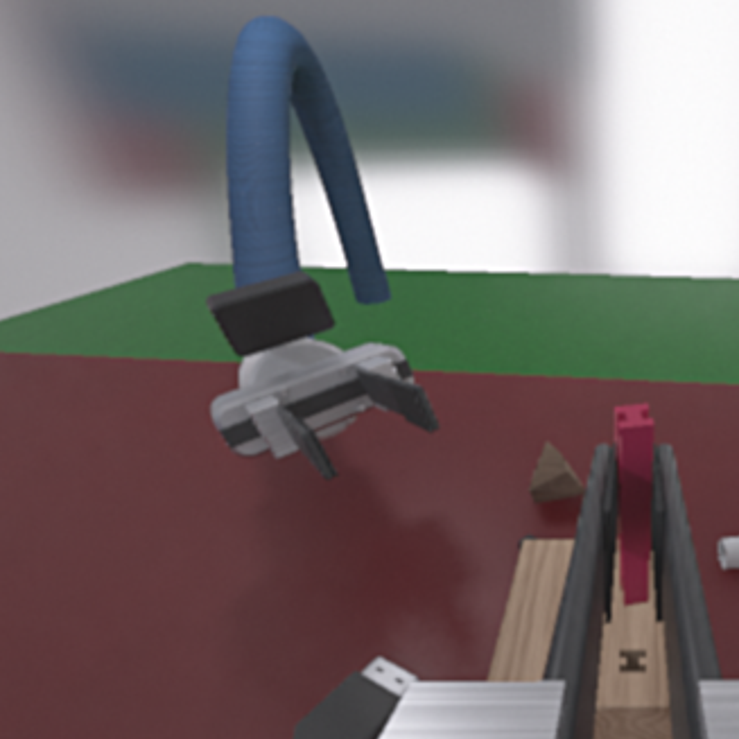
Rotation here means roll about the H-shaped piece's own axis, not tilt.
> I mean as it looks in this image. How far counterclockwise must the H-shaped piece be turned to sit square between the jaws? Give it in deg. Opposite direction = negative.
-10
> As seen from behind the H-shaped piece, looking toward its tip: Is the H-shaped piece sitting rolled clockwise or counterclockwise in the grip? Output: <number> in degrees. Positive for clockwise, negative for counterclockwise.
-10
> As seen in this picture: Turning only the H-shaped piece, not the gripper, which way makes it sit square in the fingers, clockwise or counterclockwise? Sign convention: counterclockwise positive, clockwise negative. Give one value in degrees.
-10
